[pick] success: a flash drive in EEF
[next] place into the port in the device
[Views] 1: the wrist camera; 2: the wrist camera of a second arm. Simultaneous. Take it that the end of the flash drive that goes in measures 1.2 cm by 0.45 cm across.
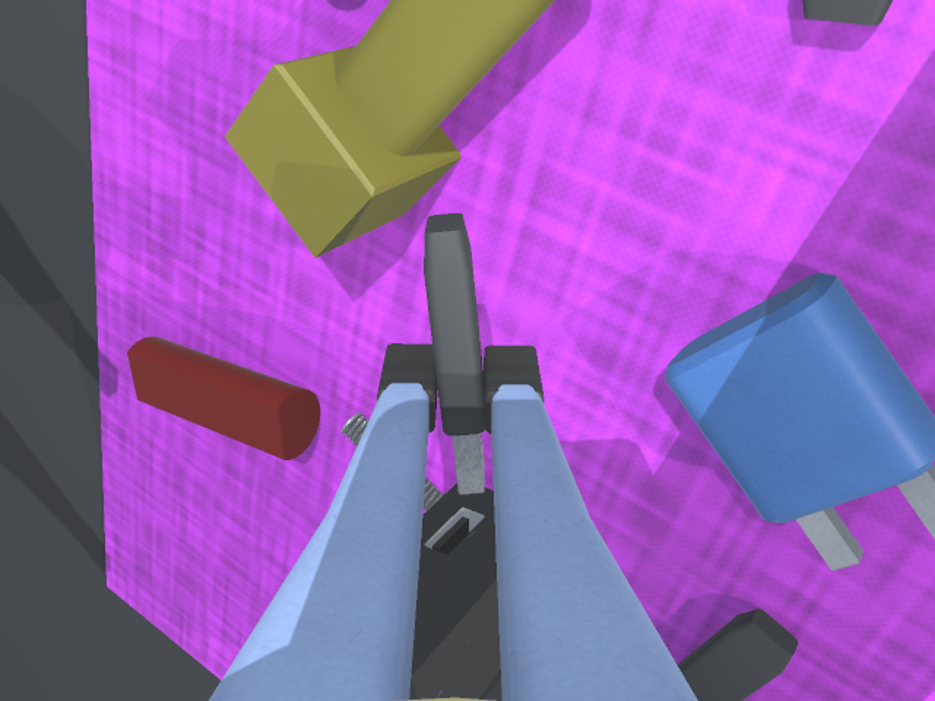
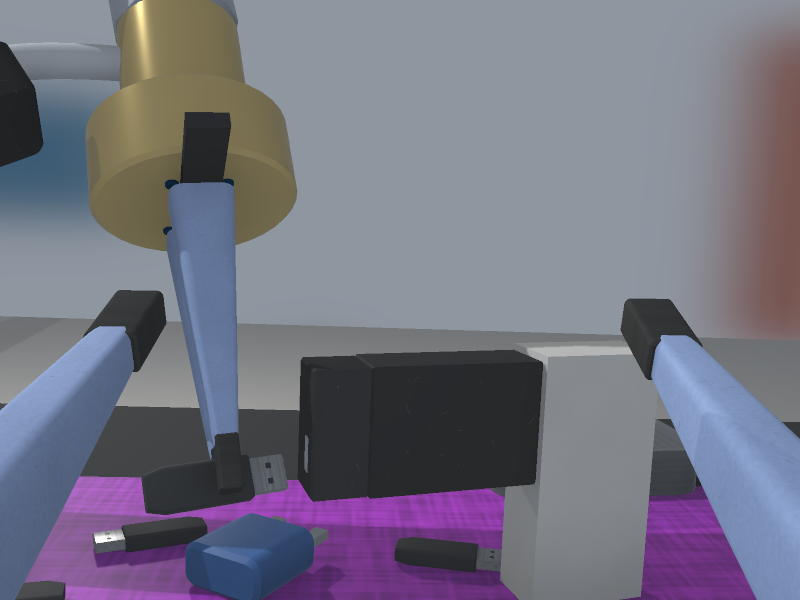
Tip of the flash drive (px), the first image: (471, 476)
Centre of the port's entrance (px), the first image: (455, 530)
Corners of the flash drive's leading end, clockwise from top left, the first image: (459, 461), (484, 459), (484, 493), (458, 495)
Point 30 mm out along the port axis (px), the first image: (451, 383)
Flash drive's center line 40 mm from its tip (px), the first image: (448, 261)
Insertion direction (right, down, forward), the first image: [0.01, 0.88, 0.47]
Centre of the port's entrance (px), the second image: (306, 453)
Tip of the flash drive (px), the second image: (283, 472)
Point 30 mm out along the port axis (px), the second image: (218, 459)
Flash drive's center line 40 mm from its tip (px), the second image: (165, 490)
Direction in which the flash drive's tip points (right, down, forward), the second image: [0.90, -0.06, 0.44]
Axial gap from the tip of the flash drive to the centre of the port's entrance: 0.0078 m
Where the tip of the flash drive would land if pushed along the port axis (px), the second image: (305, 470)
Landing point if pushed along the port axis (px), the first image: (472, 511)
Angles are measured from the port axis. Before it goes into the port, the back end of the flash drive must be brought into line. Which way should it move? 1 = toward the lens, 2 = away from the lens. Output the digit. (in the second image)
2
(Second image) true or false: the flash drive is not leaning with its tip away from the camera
false
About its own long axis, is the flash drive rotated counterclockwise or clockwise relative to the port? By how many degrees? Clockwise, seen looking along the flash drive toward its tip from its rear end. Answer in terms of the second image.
Counterclockwise, 33°
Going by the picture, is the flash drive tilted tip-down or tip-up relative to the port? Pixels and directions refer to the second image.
tip-up
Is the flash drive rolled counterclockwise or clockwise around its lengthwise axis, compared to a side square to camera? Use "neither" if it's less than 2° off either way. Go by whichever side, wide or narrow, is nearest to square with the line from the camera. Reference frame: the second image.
Counterclockwise
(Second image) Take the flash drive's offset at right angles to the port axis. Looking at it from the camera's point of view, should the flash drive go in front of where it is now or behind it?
front
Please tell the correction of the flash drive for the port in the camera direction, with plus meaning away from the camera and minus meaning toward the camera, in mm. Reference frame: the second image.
-1.8 mm
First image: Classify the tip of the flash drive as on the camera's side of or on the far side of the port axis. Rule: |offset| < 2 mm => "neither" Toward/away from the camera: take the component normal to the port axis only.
Far side
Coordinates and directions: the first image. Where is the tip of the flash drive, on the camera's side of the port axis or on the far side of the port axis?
Far side
